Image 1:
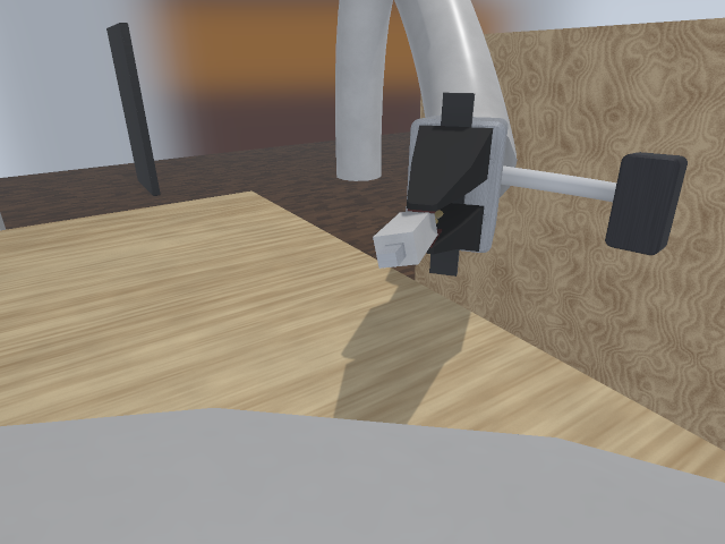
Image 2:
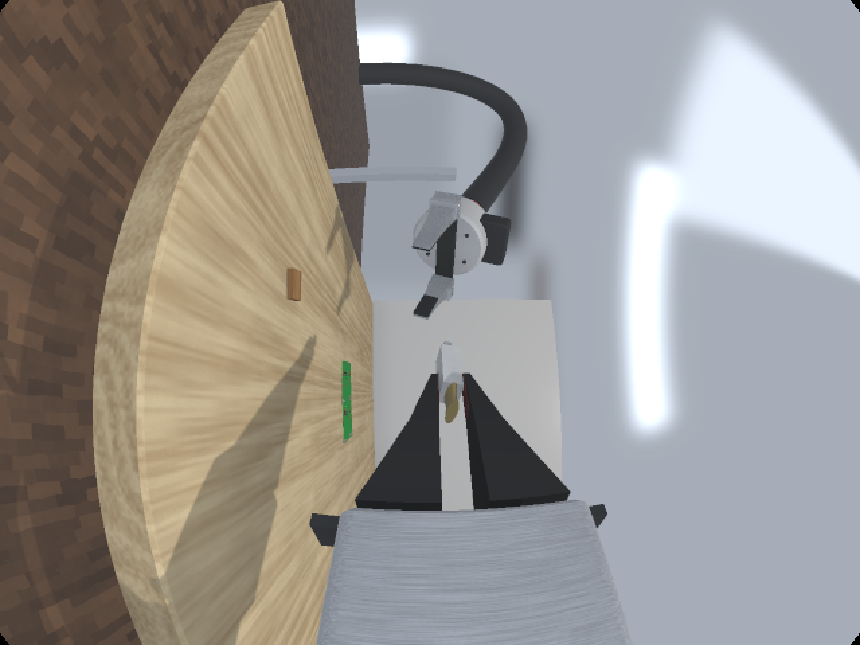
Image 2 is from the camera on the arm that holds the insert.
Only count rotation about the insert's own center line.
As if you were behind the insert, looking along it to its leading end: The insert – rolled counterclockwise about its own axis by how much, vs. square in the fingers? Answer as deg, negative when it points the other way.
-14
